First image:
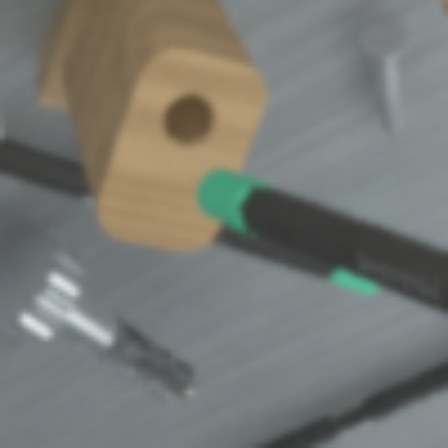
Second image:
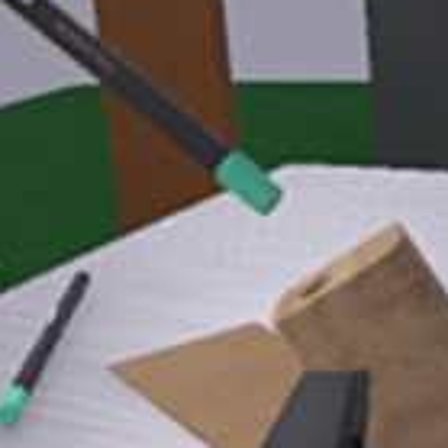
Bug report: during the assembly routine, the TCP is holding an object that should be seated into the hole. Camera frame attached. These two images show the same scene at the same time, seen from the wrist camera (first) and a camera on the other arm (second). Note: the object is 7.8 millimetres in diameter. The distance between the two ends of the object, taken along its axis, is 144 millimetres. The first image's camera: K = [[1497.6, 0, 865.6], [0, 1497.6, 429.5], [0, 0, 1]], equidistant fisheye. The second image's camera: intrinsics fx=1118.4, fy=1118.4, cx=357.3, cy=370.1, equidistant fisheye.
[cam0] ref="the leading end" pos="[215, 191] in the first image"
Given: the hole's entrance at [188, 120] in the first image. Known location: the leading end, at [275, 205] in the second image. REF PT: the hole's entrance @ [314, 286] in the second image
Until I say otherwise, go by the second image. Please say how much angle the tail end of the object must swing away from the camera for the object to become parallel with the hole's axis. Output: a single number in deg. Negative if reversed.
-16
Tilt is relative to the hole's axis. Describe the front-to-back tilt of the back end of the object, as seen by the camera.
Leaning away from the camera
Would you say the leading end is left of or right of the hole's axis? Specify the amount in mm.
right, 3.5 mm
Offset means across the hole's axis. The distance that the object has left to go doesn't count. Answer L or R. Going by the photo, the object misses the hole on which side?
R
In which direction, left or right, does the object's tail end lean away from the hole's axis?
left
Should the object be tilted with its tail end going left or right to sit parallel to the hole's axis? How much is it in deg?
right, 14°
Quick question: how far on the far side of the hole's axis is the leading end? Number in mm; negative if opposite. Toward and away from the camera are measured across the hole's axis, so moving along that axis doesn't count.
1.1
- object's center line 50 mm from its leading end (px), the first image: [396, 261]
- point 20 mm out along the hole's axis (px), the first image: [211, 172]
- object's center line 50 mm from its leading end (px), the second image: [105, 65]
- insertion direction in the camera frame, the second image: [0.56, 0.77, 0.31]
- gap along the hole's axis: 19.3 mm
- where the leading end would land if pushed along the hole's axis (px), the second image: [326, 276]
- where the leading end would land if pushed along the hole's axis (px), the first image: [192, 140]
